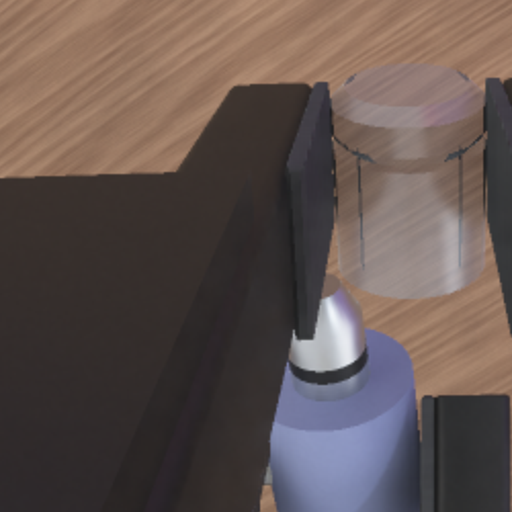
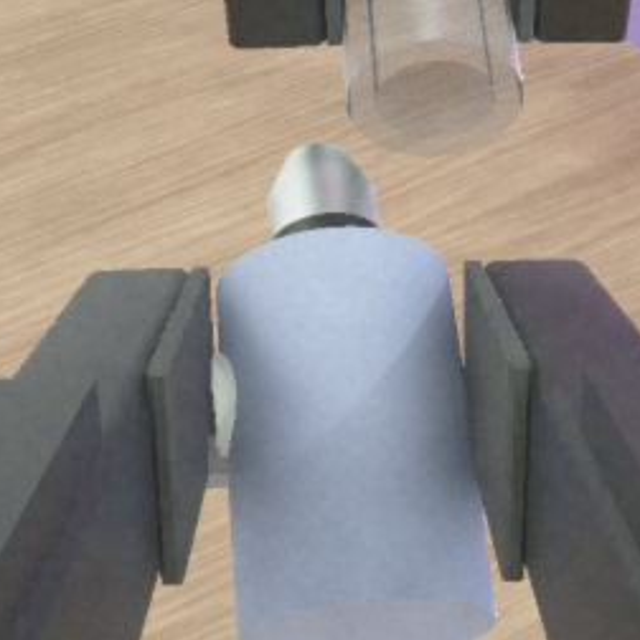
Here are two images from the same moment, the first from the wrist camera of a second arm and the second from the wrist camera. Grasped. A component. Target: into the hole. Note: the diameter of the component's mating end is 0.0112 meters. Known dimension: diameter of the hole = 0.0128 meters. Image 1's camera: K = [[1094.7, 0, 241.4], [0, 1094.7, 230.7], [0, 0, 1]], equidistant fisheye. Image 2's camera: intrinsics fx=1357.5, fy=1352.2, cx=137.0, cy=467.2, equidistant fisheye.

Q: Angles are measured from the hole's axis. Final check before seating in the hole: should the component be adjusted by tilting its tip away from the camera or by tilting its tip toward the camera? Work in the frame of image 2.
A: It should be adjusted by tilting its tip 5° away from the camera.

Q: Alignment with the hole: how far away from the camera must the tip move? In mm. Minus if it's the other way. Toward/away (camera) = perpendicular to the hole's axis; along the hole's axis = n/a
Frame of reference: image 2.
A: -3

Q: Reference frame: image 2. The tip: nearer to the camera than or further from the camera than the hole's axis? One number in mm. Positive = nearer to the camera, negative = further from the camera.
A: -3

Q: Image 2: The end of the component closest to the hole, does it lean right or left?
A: It leans left.

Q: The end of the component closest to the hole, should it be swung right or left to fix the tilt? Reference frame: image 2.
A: It should be swung right.
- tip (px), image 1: (316,286)
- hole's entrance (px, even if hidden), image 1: (411,260)
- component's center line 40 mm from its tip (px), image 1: (350,495)
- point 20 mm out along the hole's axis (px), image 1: (412,388)
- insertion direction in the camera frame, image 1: [-0.09, -0.89, -0.45]
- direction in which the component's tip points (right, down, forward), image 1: [-0.17, -0.84, -0.51]
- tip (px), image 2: (316,160)
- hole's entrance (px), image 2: (435,100)
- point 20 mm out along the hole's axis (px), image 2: (449,255)
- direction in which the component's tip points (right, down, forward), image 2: [-0.04, -0.93, 0.37]
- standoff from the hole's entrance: 5 mm
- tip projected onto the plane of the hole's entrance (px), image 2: (315,122)
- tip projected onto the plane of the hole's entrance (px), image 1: (314,251)

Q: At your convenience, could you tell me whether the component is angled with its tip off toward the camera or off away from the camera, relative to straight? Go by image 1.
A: Toward

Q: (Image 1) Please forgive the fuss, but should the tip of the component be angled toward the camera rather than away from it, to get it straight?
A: No
